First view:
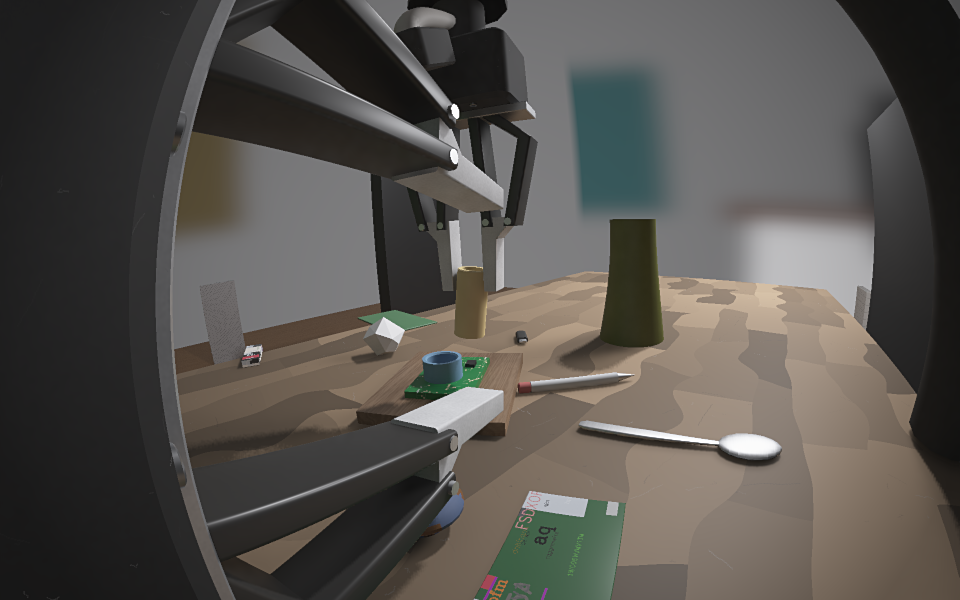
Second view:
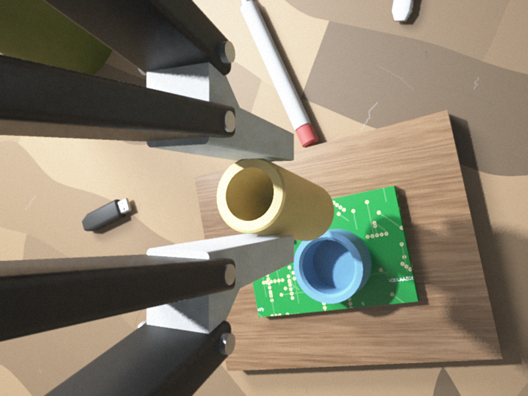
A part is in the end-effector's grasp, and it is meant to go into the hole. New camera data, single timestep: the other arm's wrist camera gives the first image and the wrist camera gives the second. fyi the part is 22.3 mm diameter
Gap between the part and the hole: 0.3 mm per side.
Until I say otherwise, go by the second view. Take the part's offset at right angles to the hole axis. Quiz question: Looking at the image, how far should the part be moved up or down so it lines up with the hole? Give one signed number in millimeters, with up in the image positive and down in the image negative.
-23 mm
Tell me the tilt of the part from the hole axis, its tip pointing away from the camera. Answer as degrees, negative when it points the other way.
2
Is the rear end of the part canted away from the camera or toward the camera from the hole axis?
toward
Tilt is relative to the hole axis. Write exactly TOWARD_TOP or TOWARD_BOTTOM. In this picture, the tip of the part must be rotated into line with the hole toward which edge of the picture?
TOWARD_TOP
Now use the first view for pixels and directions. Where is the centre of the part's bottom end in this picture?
[469, 333]
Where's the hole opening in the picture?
[441, 357]
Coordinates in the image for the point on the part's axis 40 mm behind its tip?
[472, 279]
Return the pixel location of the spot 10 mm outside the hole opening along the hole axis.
[440, 344]
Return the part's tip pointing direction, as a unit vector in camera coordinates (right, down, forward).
[-0.07, 0.97, 0.24]
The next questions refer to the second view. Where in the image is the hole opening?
[327, 267]
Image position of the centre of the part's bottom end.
[305, 211]
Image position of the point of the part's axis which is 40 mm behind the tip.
[260, 197]
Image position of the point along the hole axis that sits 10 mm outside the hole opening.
[319, 270]
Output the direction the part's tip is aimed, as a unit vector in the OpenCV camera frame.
[0.43, 0.13, 0.89]
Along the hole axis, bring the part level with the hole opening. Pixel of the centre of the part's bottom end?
[322, 210]
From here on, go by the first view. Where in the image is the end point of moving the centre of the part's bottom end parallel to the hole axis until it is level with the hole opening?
[471, 359]
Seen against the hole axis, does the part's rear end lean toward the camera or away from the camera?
toward
